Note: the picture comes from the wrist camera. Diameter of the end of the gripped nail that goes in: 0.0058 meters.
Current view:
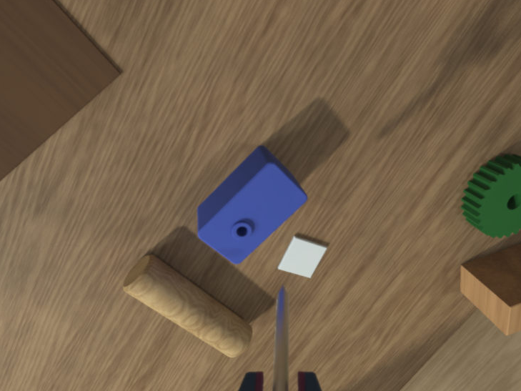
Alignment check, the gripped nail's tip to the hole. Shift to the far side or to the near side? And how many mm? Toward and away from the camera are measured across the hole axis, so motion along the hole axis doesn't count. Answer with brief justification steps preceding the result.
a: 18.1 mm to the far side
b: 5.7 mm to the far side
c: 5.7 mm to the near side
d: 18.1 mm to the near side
Tip at (283, 285), hole at (242, 231)
Gap along the axis ≈ 31.5 mm
Pushed straight in, it lands at (271, 252)
Its miss has a component of 28.4 px to the far side
Scale that way ≈ 1.57 px/mm
Offset = 28.4 / 1.57 = 18.1 mm
So: d
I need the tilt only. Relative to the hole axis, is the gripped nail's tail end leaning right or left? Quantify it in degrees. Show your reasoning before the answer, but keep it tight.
Tip at (283, 285)
50 mm back along its center line: (280, 368)
If it were straight, that would be at (311, 363)
The difference has a component of 30.4 px left
At about 2.7 px/mm, that's 30.4 / 2.7 = 11.3 mm
Its tail end leans asin(11.3 / 50) = 13° that way, so its tip points right
So: 13° left
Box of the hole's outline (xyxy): [236, 226, 247, 236]
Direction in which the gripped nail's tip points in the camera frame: [0.00, -0.50, 0.87]
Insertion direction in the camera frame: [-0.23, -0.47, 0.85]
